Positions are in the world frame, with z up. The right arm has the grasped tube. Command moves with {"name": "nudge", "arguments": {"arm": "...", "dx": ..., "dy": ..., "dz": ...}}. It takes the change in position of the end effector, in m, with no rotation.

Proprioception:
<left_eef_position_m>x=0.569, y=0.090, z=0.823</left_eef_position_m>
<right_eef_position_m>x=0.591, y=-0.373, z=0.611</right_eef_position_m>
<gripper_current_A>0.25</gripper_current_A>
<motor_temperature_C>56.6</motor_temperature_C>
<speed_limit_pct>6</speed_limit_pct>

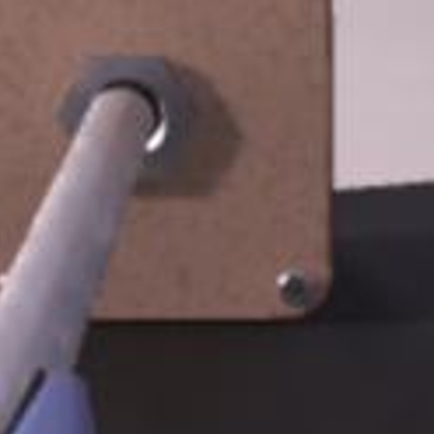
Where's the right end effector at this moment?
x=0.591, y=-0.373, z=0.611
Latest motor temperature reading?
56.6 C
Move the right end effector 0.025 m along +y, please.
{"name": "nudge", "arguments": {"arm": "right", "dx": 0.000, "dy": 0.025, "dz": 0.000}}
